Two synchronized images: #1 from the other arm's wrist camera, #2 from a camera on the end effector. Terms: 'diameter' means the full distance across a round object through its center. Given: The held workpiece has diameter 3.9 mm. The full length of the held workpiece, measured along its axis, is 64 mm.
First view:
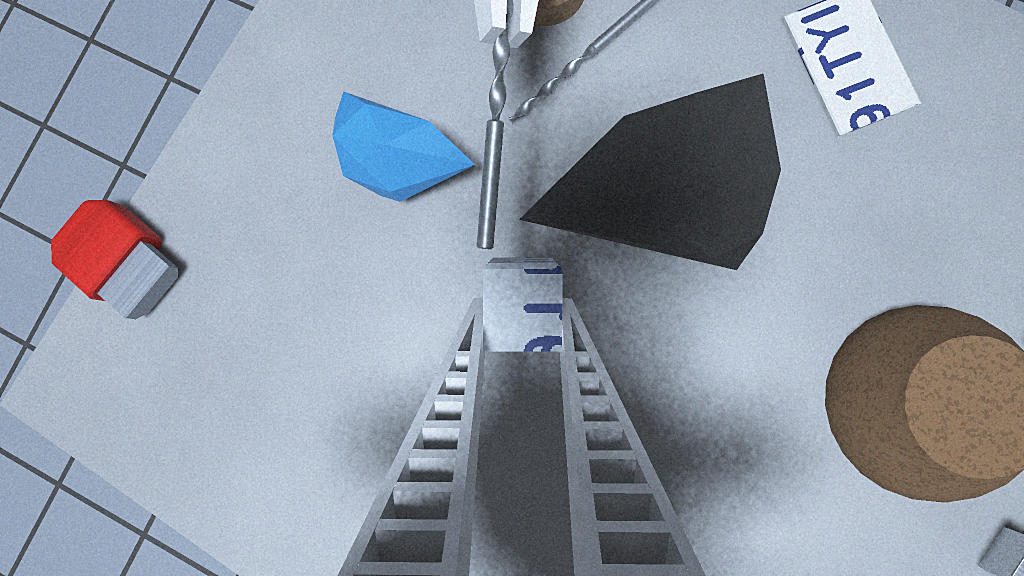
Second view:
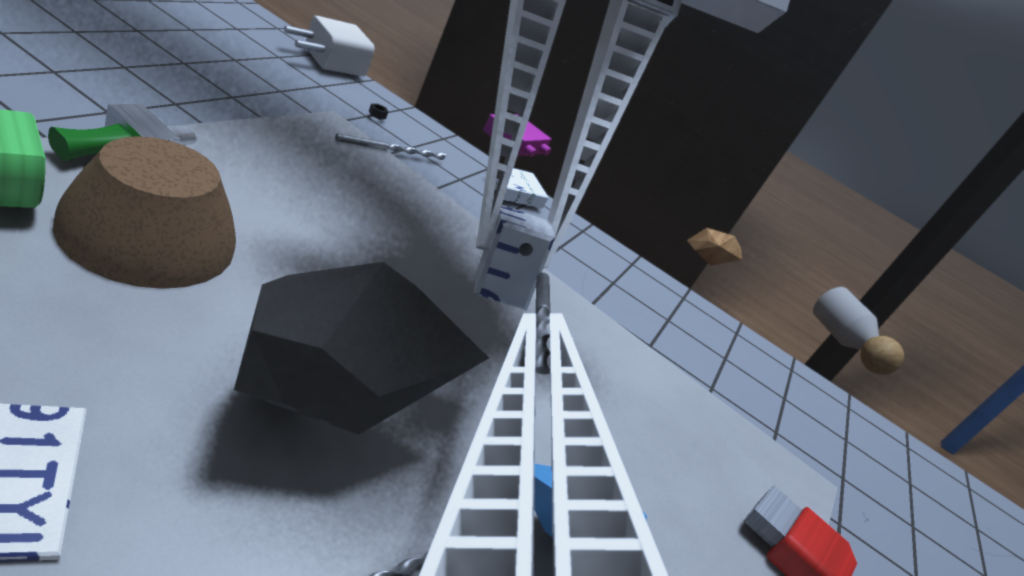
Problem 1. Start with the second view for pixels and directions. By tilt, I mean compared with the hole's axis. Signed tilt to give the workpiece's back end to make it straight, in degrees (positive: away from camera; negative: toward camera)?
+4°

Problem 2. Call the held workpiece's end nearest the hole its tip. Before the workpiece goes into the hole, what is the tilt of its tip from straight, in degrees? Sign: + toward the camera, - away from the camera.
-4°

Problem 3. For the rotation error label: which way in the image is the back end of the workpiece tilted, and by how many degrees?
Left, 4°

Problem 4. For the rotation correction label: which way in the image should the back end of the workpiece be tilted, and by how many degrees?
Right, 4°

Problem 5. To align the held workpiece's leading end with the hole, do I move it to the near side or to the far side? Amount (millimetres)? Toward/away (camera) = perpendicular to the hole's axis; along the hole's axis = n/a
9.0 mm to the near side

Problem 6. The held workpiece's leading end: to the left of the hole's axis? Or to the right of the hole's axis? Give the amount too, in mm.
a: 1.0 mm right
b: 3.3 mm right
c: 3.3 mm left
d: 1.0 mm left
b

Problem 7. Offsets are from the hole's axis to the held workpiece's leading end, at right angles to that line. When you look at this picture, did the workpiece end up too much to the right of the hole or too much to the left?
right

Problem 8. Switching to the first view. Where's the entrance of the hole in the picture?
(516, 261)

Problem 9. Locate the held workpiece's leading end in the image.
(484, 248)

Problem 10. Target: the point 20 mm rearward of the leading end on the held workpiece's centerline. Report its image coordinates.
(492, 160)

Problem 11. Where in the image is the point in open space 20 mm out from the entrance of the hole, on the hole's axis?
(516, 170)

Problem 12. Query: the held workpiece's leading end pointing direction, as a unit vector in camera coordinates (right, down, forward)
[-0.09, 0.99, 0.11]

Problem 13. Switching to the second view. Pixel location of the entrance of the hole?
(525, 249)

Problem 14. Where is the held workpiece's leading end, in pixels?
(542, 278)

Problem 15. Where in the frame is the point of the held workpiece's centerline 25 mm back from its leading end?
(542, 307)

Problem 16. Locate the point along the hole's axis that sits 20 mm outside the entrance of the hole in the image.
(529, 272)

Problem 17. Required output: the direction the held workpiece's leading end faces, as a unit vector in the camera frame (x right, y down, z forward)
[0.04, -0.32, 0.95]

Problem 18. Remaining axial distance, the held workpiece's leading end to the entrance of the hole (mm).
2.7 mm

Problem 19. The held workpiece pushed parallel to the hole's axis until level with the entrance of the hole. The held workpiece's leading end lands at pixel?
(542, 275)

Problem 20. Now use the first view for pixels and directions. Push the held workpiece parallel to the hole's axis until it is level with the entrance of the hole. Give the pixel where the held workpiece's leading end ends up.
(484, 260)

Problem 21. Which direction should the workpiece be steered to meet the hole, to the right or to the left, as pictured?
It should be steered to the right.

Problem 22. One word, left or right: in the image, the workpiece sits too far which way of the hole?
left
